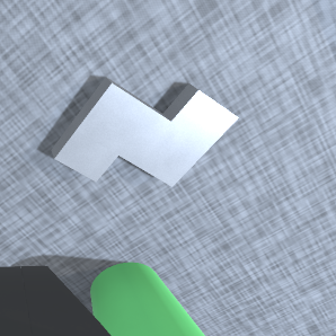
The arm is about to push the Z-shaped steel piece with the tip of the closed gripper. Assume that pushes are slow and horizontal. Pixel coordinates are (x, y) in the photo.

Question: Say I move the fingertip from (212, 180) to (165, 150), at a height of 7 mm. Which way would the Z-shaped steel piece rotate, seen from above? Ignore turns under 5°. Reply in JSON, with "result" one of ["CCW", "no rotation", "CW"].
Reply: {"result": "no rotation"}
